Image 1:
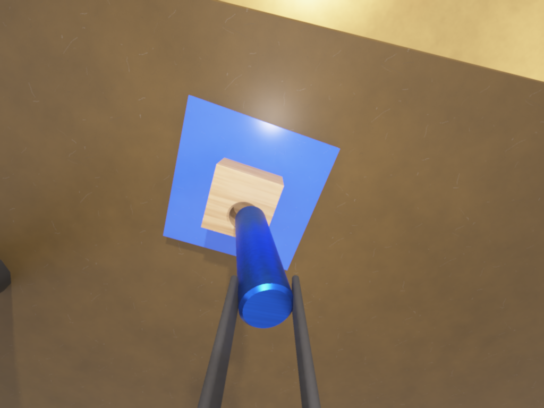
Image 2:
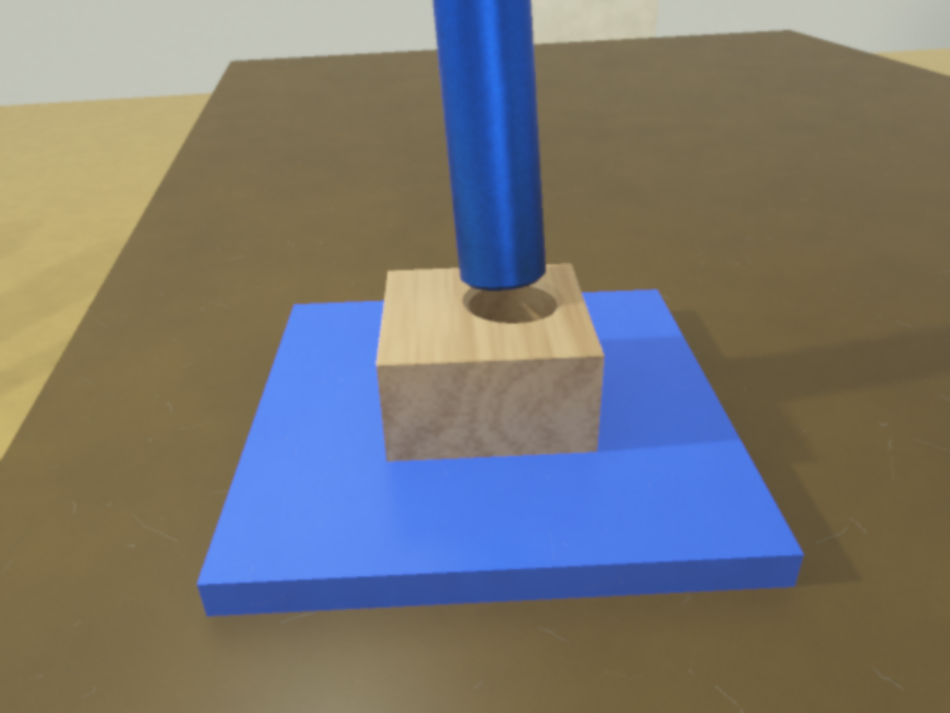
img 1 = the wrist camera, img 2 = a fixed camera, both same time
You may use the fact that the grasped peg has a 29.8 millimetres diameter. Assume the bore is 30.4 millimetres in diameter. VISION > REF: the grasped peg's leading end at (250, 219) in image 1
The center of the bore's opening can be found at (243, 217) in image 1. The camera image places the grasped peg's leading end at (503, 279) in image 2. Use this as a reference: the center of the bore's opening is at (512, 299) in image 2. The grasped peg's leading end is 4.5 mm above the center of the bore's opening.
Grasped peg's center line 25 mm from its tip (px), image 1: (252, 231)
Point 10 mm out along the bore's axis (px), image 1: (242, 222)
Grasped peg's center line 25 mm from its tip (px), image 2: (497, 207)
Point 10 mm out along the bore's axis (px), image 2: (512, 272)
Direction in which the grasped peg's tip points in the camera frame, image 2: [0.09, 0.92, 0.38]
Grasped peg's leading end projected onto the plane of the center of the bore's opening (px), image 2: (503, 291)
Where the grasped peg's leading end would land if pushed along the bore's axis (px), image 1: (250, 217)
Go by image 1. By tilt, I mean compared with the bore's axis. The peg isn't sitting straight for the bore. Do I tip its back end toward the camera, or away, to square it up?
Away
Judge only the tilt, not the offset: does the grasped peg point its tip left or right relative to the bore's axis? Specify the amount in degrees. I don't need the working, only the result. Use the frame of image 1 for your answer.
9° left
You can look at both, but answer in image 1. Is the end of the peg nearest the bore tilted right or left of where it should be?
left
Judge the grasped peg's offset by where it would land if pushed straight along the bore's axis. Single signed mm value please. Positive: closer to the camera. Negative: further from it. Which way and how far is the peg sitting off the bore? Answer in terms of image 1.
2.3
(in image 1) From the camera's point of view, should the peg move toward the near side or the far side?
Toward the far side.
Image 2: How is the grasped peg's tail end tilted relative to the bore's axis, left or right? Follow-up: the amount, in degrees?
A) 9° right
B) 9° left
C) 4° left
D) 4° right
C
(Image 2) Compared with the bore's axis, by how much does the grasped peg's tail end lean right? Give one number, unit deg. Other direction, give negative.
-4
